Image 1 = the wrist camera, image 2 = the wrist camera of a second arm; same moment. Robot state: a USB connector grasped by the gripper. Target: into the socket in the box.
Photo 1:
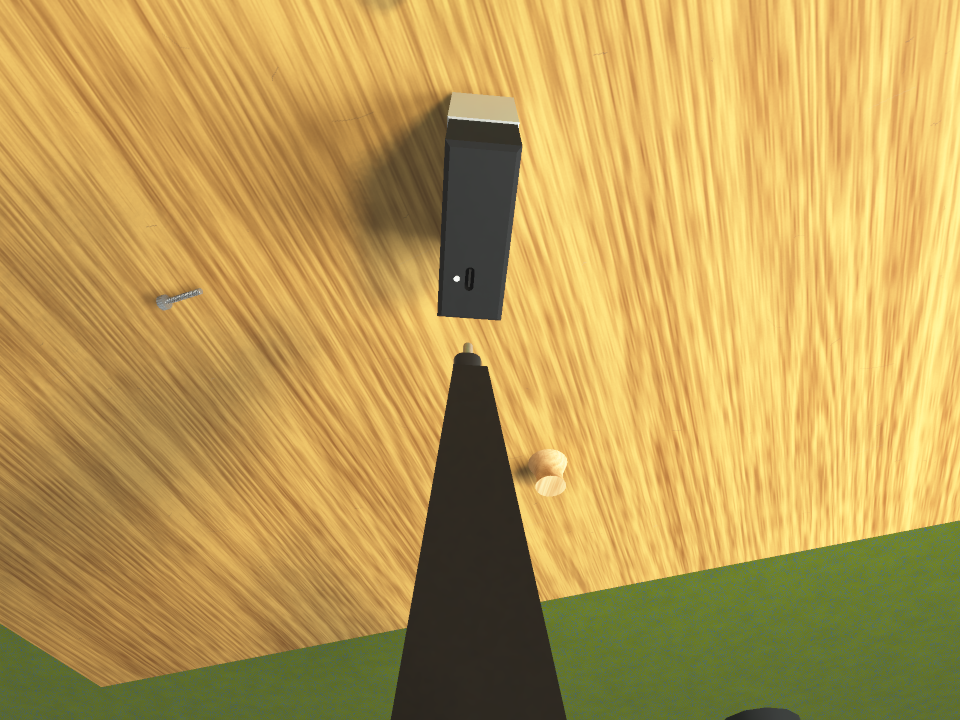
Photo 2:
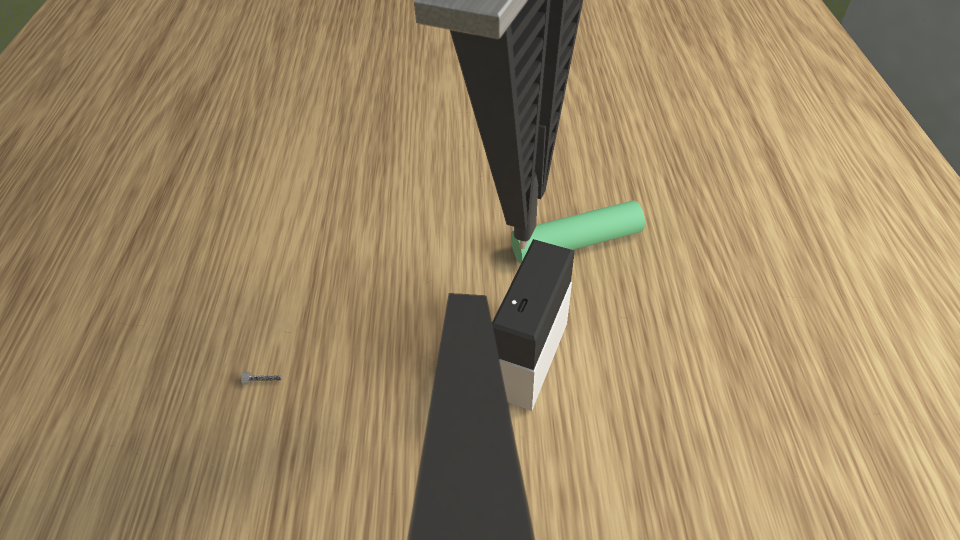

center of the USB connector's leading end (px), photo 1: (467, 354)
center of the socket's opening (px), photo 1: (469, 279)
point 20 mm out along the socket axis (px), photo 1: (468, 309)
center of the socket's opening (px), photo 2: (522, 305)
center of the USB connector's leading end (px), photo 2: (524, 242)
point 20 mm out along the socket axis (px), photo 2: (523, 278)
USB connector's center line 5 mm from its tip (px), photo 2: (524, 234)
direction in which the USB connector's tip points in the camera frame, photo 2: [0.03, 0.65, 0.76]
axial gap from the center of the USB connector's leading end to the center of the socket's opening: 44 mm
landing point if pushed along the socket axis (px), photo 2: (522, 305)
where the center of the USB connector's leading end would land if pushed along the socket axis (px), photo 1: (469, 279)

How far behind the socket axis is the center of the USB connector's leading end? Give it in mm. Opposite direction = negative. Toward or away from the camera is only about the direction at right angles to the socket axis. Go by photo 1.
0

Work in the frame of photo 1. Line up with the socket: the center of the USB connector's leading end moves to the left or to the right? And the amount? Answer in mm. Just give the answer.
0 mm
